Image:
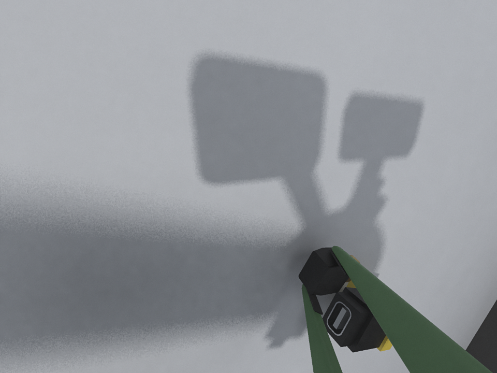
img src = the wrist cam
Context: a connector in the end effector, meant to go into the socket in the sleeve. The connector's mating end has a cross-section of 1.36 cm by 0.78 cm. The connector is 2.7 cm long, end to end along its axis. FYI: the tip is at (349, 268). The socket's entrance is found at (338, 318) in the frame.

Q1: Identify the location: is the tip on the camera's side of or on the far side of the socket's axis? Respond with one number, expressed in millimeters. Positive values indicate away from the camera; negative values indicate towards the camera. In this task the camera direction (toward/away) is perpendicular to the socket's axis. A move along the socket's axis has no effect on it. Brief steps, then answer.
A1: Tip at (349, 268), socket at (338, 318)
Gap along the axis ≈ 1.5 mm
Pushed straight in, it lands at (351, 268)
Its miss has a component of 17.3 px towards the camera
Scale that way ≈ 1.87 px/mm
Offset = 17.3 / 1.87 = 9.3 mm
Final answer: -9.3
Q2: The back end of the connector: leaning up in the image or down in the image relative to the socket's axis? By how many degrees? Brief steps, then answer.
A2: Tip at (349, 268)
20 mm back along its center line: (323, 271)
If it were straight, that would be at (326, 263)
The difference has a component of 7.5 px down in the image
At about 2.3 px/mm, that's 7.5 / 2.3 = 3.3 mm
Its back end leans asin(3.3 / 20) = 9° that way, so its tip points up in the image
Final answer: 9° down
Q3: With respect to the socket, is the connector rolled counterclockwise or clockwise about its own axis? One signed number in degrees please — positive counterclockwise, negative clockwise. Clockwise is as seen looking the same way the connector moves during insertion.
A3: -11
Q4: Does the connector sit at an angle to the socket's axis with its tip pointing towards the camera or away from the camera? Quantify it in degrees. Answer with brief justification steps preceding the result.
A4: Tip at (349, 268)
20 mm back along its center line: (323, 271)
If it were straight, that would be at (326, 263)
The difference has a component of 4.5 px away from the camera
At about 1.9 px/mm, that's 4.5 / 1.9 = 2.4 mm
Its back end leans asin(2.4 / 20) = 7° that way, so its tip points towards the camera
Final answer: 7° towards
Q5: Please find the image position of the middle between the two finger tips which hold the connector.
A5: (320, 267)
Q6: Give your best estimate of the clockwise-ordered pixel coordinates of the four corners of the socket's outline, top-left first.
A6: (338, 300), (352, 312), (338, 337), (326, 323)
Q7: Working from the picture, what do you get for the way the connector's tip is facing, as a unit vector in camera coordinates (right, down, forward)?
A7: [0.85, 0.12, 0.51]
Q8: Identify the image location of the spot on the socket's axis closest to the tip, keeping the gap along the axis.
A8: (336, 318)
